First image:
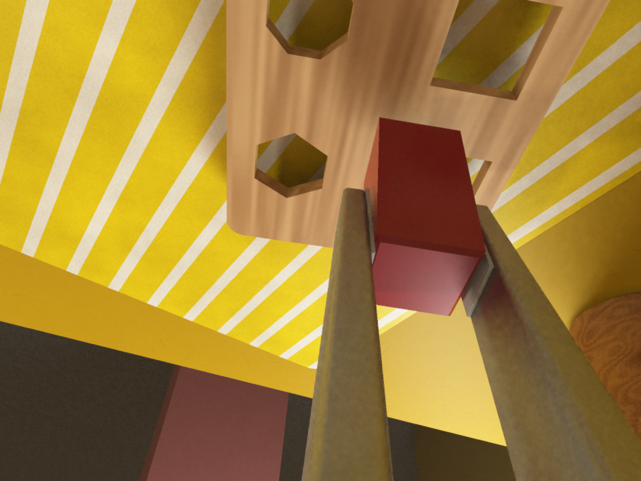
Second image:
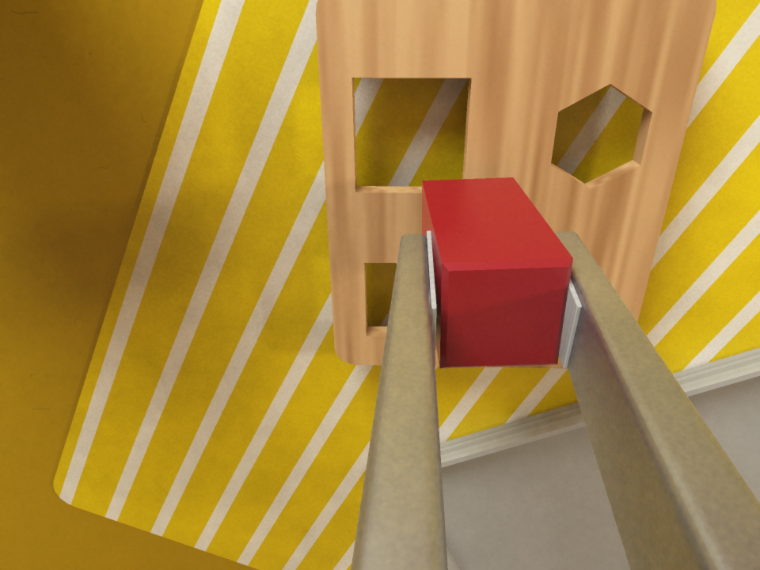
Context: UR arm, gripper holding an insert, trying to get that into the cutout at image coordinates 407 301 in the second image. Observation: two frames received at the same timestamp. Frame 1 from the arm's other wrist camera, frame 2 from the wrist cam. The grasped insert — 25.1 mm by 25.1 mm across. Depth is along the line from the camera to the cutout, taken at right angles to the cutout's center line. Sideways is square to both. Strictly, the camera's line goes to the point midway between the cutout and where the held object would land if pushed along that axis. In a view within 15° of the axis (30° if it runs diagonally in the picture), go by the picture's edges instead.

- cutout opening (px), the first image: (492, 49)
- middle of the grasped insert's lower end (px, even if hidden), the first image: (409, 155)
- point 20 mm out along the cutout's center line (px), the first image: (507, 81)
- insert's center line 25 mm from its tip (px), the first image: (412, 205)
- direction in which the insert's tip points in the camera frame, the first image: [0.10, -0.70, 0.71]
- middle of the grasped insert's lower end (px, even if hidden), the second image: (465, 220)
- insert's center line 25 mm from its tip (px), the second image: (480, 257)
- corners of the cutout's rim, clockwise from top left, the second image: (364, 262), (452, 263), (447, 337), (366, 336)
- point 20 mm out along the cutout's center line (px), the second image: (407, 334)
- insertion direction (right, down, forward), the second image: [0.03, -0.47, 0.88]
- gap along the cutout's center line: 11 mm
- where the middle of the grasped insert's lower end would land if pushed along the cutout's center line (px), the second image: (461, 206)
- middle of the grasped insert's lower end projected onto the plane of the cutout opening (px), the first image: (406, 136)
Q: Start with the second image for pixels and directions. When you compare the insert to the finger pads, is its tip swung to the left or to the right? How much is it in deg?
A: 3 degrees left
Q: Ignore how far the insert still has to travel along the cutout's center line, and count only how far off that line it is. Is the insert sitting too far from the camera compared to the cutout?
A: No
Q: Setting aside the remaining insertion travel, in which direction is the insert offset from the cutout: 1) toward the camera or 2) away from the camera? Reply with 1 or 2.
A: 1
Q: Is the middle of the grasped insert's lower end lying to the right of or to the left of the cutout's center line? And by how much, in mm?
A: 20 mm right
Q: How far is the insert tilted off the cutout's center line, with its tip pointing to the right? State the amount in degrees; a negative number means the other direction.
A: -3
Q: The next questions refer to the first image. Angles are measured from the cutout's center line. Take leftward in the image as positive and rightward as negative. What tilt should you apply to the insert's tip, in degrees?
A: 2°
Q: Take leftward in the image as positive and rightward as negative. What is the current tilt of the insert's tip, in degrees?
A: -2°
